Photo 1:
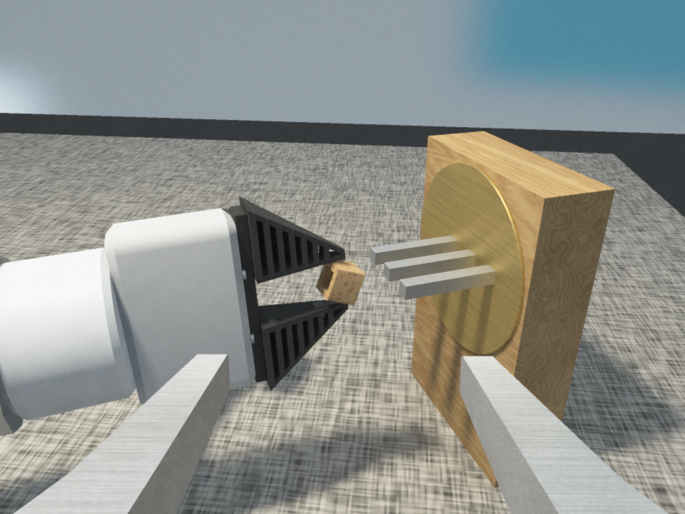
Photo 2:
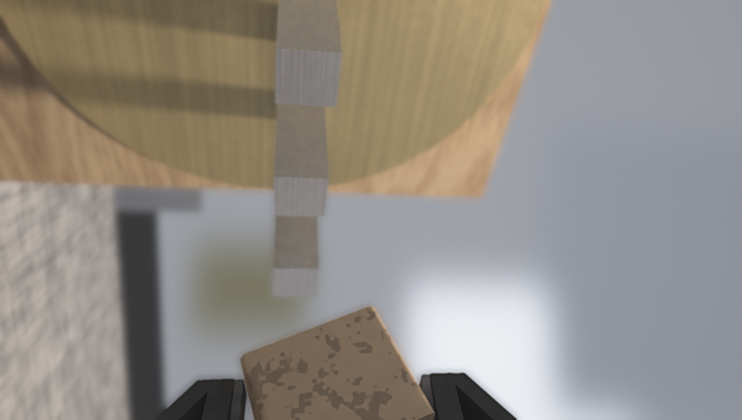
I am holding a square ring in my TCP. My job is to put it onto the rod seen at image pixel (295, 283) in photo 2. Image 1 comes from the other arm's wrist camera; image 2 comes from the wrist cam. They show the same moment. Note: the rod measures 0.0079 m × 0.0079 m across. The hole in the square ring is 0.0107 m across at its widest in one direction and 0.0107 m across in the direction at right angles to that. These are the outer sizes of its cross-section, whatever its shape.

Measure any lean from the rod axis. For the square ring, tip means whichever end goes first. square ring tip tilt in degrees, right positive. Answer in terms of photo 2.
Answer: -21
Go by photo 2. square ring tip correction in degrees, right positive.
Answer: 21
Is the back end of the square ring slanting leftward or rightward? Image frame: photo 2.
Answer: It slants rightward.
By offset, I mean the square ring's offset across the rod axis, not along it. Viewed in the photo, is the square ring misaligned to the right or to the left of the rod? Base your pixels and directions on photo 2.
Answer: Right
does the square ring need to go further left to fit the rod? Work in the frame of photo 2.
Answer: yes
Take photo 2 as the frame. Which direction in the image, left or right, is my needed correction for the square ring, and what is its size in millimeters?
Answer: Left, 2.2 mm
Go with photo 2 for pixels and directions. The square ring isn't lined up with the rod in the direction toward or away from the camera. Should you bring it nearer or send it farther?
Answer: Farther
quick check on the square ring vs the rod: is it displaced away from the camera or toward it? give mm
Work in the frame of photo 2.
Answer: toward the camera, 11.5 mm
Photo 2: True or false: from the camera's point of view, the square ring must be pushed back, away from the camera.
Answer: True
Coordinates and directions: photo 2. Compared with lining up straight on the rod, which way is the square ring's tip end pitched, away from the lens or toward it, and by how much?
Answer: Toward the lens, 2°
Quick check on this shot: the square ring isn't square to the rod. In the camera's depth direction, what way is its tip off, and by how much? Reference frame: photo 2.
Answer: Toward the camera, 2°
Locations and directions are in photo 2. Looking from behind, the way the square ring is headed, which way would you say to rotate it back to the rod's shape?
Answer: Clockwise.
